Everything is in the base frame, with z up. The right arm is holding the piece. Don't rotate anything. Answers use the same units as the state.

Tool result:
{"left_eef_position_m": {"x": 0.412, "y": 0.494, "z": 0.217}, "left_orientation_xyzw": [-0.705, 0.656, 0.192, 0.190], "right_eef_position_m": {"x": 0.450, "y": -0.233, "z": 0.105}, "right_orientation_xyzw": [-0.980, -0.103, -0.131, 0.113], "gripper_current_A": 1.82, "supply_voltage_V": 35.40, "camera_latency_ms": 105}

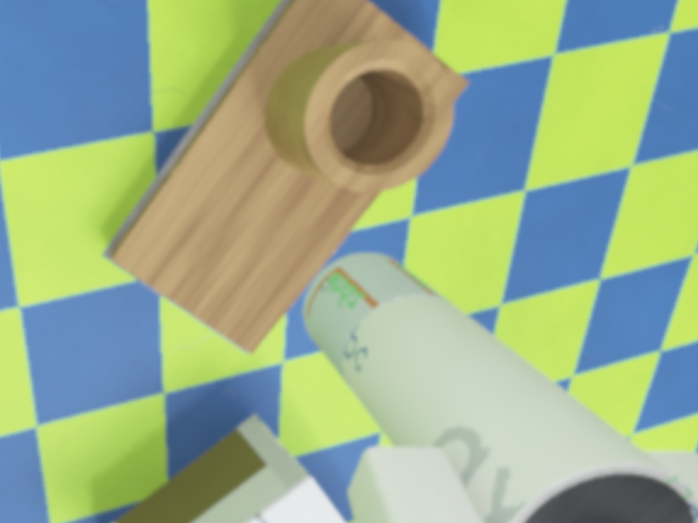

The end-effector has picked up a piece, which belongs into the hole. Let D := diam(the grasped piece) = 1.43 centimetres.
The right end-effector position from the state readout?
{"x": 0.450, "y": -0.233, "z": 0.105}
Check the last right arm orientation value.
[-0.980, -0.103, -0.131, 0.113]
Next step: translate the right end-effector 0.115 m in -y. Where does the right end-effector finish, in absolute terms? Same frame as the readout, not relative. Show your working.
Now at {"x": 0.450, "y": -0.233, "z": 0.105}
Move by {"x": 0.000, "y": -0.115, "z": 0.000}
x: 0.450 + 0.000 = 0.450
y: -0.233 - 0.115 = -0.348
z: 0.105 + 0.000 = 0.105
So: {"x": 0.450, "y": -0.348, "z": 0.105}
